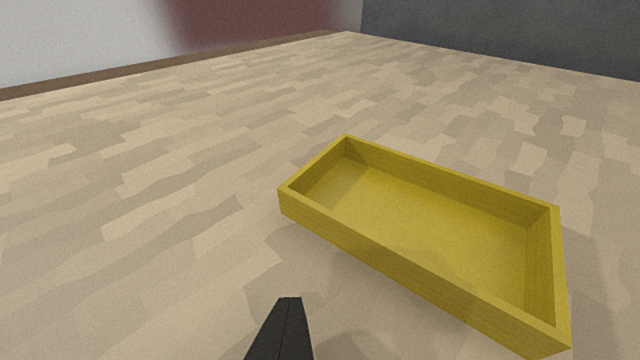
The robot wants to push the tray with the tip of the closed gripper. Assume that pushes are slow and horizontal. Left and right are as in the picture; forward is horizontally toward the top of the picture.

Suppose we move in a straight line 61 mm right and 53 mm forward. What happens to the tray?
It slides along with almost no turn.

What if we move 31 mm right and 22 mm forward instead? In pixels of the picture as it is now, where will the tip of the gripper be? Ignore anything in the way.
[365, 260]
